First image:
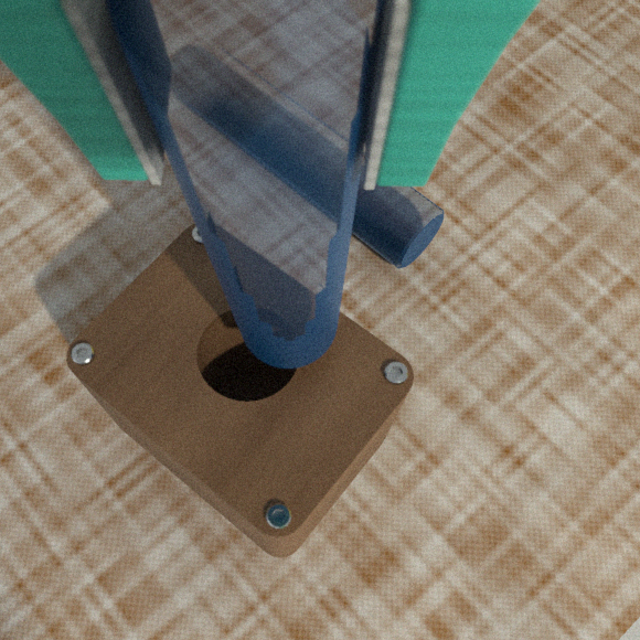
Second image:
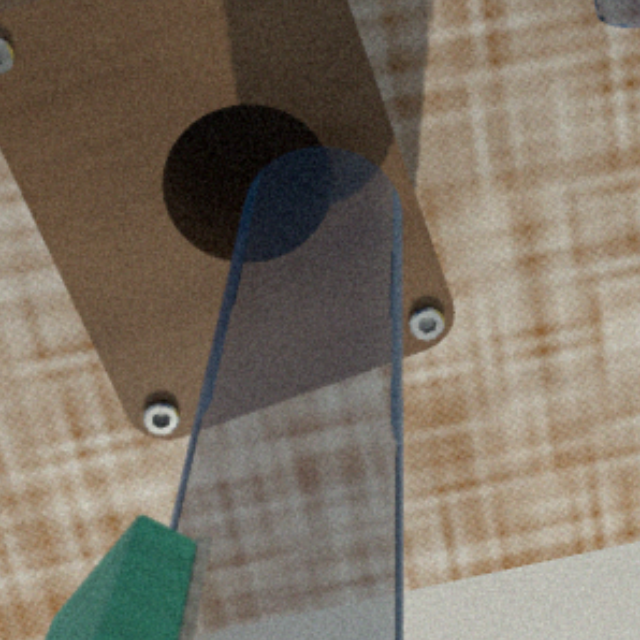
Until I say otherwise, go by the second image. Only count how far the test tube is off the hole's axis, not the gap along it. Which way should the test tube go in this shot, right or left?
It should go left.

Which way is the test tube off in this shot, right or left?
It's off to the right.

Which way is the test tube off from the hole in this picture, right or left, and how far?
Right, 11.4 mm

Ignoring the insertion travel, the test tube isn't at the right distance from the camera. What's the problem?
It's too far from the camera.

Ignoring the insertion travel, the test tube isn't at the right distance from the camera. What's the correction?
Bring it closer to the camera.

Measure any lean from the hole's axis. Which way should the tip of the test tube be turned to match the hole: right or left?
Left

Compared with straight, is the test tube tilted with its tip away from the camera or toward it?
It's tilted with its tip toward the camera.
